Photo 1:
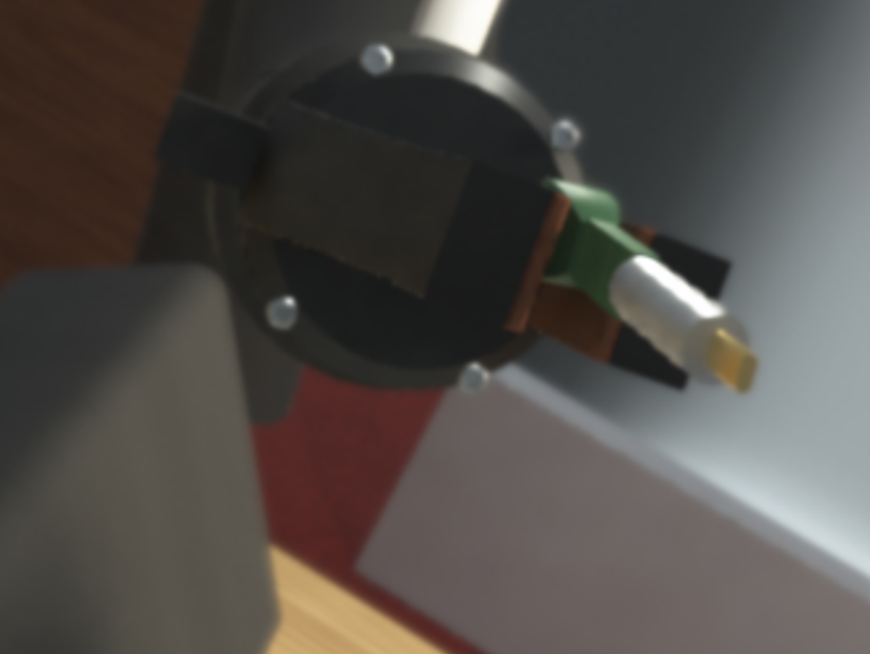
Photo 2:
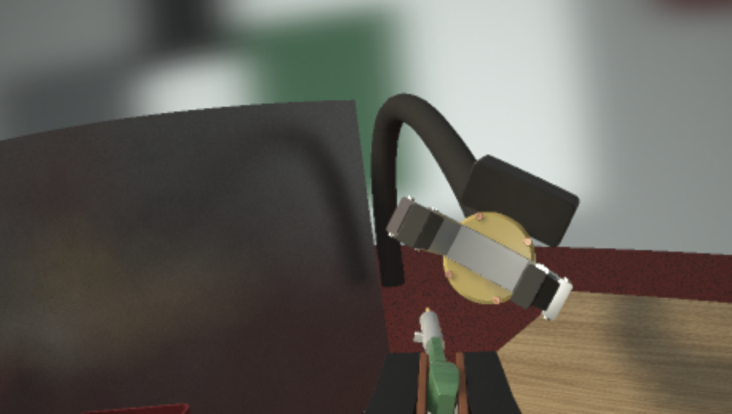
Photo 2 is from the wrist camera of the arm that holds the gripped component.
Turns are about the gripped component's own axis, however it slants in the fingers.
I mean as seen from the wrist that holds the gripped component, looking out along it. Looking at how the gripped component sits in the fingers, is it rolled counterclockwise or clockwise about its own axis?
clockwise
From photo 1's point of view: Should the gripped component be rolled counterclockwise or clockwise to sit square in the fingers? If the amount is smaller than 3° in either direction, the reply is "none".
clockwise
